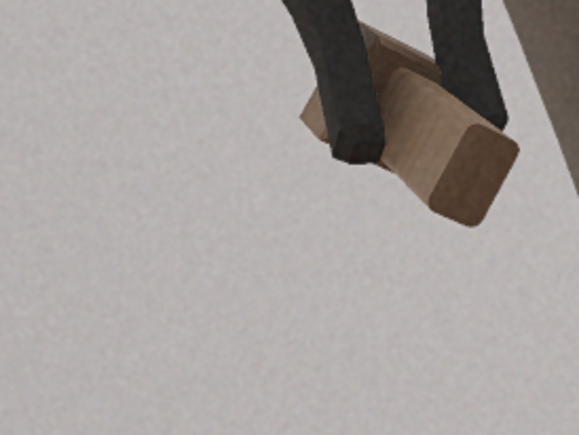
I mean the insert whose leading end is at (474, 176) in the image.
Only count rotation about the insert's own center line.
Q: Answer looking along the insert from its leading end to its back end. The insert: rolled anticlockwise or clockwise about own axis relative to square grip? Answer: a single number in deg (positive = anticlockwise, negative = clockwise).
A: -28
